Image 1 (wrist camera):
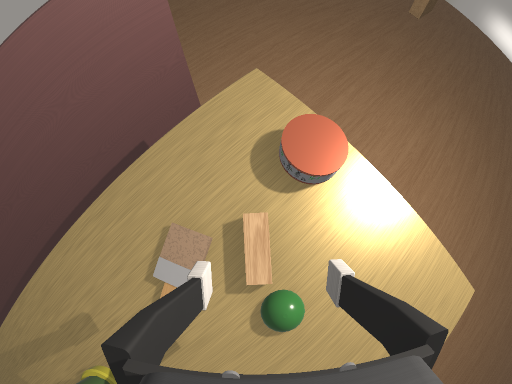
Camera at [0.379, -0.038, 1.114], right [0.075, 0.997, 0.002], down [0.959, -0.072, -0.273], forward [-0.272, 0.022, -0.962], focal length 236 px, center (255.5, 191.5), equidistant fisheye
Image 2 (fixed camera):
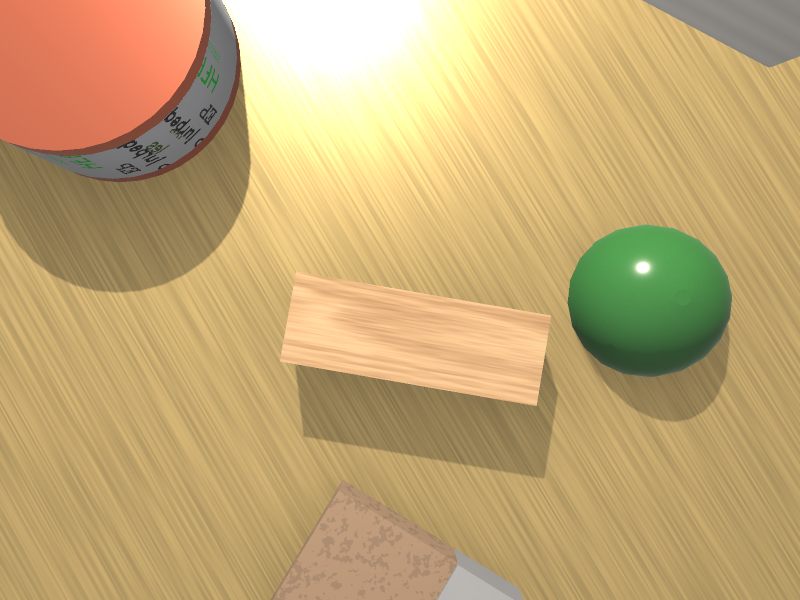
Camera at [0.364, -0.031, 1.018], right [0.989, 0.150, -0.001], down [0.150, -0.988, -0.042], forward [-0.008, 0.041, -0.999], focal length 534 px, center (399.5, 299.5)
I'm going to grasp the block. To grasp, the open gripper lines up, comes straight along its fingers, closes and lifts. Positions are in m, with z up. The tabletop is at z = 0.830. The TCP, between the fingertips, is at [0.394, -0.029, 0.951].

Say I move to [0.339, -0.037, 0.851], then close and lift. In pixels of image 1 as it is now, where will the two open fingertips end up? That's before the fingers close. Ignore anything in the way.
[218, 220] and [288, 220]

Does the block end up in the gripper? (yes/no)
yes

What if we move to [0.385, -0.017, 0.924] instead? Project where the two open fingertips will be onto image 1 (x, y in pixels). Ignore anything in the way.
[231, 261] and [330, 259]

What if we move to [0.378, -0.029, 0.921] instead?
[217, 255] and [314, 254]

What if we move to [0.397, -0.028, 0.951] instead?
[212, 280] and [327, 278]

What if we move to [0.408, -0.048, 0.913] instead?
[198, 289] and [292, 290]
